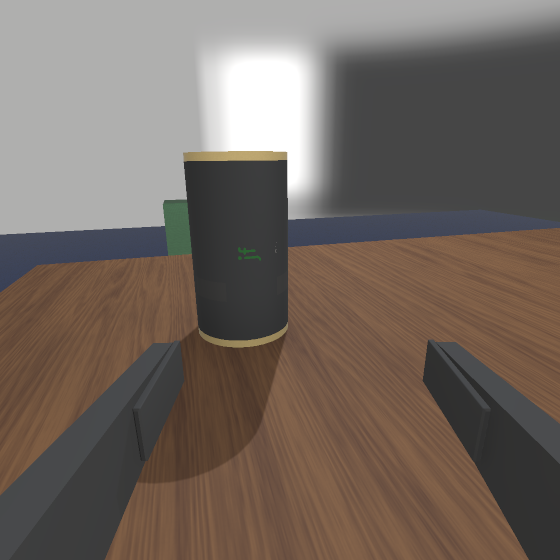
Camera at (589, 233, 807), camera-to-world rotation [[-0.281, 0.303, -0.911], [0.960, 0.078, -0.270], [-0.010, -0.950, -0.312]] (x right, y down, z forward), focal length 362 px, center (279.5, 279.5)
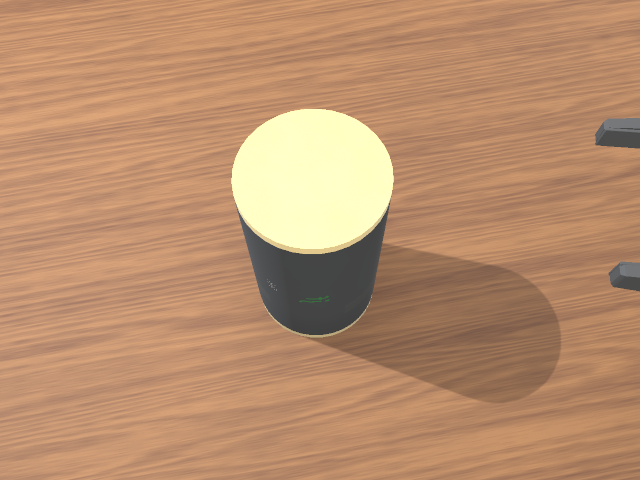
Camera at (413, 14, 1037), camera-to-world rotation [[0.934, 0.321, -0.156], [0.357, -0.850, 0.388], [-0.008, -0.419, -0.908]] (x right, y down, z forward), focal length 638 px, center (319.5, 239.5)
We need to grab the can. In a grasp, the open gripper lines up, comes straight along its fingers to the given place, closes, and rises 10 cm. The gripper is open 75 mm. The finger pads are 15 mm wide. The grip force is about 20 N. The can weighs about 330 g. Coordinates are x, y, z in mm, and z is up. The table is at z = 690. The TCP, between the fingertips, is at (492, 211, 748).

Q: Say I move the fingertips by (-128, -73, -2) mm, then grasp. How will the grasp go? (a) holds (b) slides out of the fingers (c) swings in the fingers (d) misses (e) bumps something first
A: a
